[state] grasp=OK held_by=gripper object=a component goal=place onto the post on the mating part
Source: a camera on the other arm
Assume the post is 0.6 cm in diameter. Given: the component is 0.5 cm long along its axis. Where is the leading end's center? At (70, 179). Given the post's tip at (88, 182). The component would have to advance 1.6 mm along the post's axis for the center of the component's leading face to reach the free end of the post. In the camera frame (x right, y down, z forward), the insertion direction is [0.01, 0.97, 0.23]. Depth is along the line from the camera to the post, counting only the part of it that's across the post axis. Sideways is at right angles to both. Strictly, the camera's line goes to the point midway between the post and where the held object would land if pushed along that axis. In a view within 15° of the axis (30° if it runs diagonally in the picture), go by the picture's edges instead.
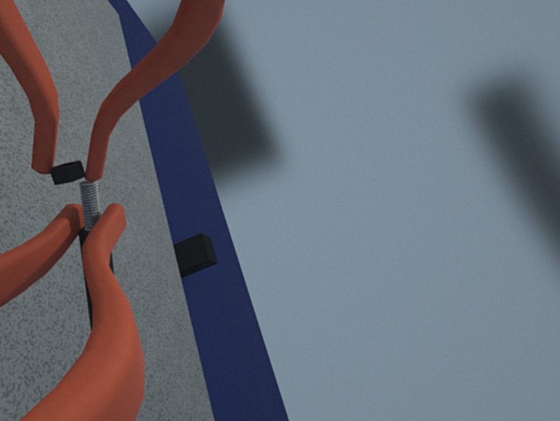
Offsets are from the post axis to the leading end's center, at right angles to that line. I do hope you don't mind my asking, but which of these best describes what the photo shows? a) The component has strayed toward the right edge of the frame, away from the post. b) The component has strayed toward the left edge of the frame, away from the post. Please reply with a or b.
b
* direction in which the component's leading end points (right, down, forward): [0.18, 0.94, 0.28]
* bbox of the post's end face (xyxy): [79, 180, 97, 184]
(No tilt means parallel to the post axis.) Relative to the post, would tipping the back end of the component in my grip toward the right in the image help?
Yes
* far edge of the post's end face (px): (88, 180)
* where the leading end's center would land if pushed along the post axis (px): (71, 184)
